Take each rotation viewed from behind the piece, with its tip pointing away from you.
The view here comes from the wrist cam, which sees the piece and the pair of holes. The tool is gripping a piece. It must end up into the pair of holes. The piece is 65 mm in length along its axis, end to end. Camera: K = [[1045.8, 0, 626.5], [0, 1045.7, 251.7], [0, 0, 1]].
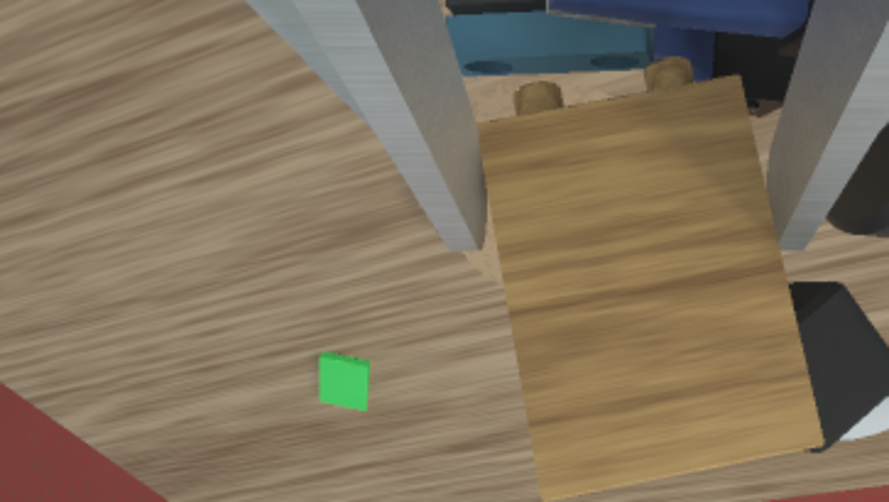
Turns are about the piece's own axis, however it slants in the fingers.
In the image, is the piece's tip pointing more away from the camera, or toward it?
away

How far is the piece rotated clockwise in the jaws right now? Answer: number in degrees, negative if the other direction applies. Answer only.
-0.1
